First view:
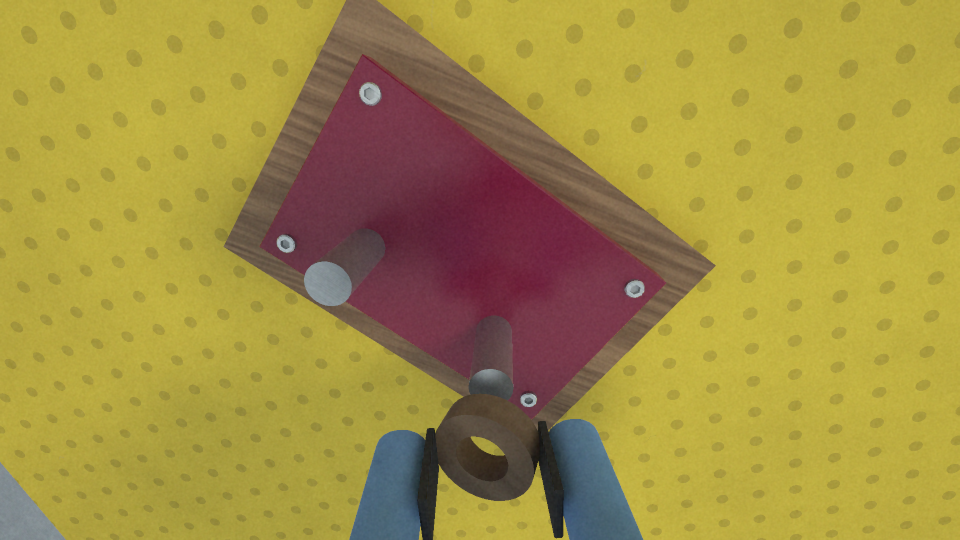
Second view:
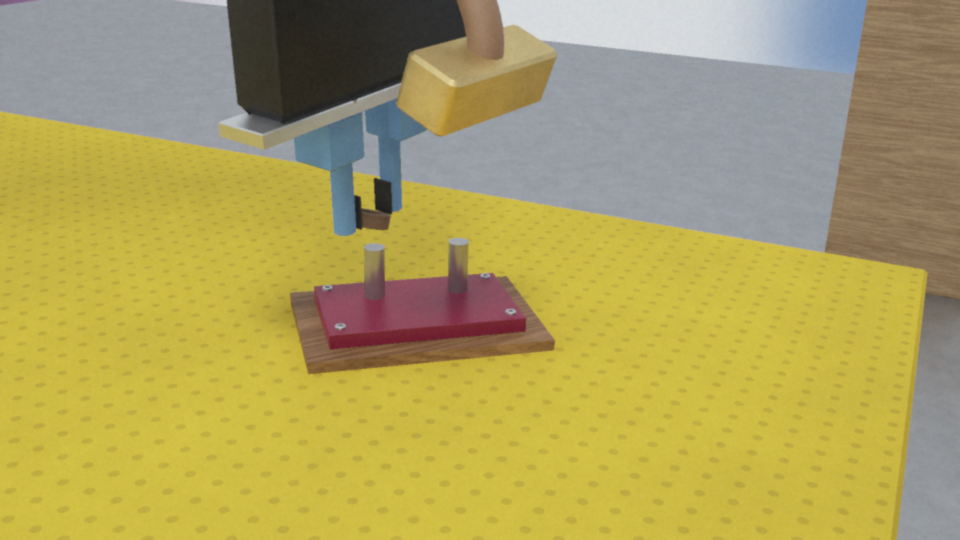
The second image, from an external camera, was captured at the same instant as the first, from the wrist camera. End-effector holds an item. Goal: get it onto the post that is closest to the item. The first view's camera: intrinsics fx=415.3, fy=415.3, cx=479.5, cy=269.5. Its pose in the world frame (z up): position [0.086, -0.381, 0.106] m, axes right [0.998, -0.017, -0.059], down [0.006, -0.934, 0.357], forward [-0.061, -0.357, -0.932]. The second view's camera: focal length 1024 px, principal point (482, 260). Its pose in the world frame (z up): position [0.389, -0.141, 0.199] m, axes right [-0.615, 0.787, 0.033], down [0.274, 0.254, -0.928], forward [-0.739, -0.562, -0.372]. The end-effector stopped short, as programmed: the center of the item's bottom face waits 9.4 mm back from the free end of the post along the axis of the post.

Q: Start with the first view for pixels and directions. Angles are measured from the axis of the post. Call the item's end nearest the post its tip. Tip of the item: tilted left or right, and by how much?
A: Right by 16°

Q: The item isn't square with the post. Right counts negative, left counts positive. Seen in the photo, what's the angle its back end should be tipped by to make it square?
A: -16°

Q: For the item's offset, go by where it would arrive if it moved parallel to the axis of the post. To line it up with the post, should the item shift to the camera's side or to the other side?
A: the camera's side

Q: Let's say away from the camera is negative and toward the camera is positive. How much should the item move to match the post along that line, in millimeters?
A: +3.4 mm

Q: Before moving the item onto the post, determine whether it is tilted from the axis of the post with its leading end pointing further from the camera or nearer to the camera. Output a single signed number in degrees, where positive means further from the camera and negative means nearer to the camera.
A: -1

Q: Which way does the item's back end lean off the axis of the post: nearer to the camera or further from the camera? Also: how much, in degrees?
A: further, 1°
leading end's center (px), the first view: (492, 434)
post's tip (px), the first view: (490, 388)
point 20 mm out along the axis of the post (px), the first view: (486, 465)
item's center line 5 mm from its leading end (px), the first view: (483, 454)
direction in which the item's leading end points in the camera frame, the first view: [0.33, -0.35, 0.88]
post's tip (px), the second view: (374, 247)
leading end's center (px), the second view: (367, 225)
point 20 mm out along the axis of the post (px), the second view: (374, 204)
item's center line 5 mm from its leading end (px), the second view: (369, 214)
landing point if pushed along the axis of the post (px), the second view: (367, 245)
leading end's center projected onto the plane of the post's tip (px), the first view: (493, 402)
